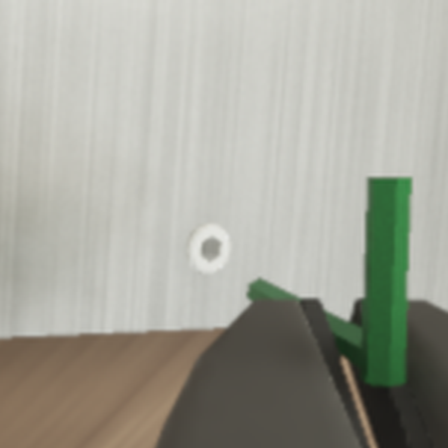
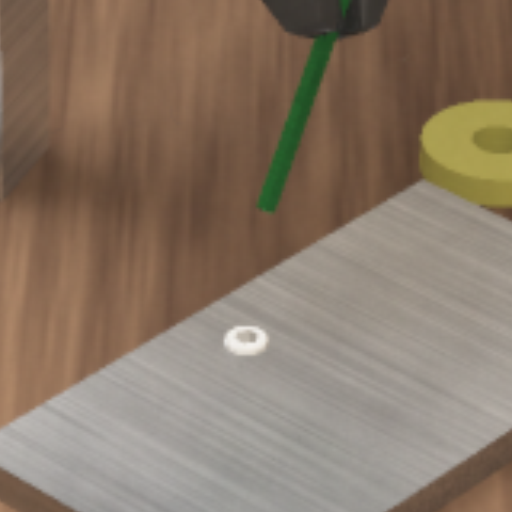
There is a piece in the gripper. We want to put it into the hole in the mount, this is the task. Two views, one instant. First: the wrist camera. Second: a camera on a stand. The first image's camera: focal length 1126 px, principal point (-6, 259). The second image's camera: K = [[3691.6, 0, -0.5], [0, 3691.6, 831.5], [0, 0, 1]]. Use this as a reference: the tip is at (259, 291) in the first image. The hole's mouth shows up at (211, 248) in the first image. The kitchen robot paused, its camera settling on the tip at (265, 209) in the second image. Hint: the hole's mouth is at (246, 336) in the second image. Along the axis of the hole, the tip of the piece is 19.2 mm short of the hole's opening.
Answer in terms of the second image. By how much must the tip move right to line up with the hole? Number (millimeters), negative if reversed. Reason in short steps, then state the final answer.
Tip at (265, 209), hole at (246, 336)
Gap along the axis ≈ 19.2 mm
Pushed straight in, it lands at (261, 313)
Its miss has a component of 13.9 px right
Scale that way ≈ 6.29 px/mm
Offset = 13.9 / 6.29 = 2.2 mm
Final answer: -2.2

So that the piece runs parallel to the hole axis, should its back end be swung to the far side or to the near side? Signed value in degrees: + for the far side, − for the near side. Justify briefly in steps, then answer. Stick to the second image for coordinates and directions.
If it were straight, the piece would be seen about 58° from end-on
It's seen about 78° from end-on
Its back end leans 78 - 58 = 20° to the far side, so its tip points to the near side
Final answer: -20

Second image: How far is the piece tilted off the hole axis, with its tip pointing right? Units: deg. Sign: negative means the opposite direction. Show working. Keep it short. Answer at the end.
Tip at (265, 209)
20 mm back along its center line: (308, 87)
If it were straight, that would be at (270, 96)
The difference has a component of 38.1 px right
At about 6.53 px/mm, that's 38.1 / 6.53 = 5.8 mm
Its back end leans asin(5.8 / 20) = 17° that way, so its tip points left
Final answer: -17

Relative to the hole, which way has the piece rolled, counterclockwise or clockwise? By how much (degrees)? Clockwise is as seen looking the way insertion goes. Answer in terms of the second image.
Hard to tell from this view: probably between 16 degrees clockwise and 15 degrees counterclockwise. I'd look again from closer, or from another side.

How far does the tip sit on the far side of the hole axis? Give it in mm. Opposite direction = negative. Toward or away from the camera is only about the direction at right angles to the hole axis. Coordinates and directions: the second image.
6.9

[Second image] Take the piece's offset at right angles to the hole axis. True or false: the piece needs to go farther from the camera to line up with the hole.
False
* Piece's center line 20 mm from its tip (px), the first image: (304, 316)
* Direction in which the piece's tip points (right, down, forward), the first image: [0.00, -0.10, 0.99]
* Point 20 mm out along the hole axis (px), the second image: (250, 228)
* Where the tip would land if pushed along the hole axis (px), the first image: (169, 269)
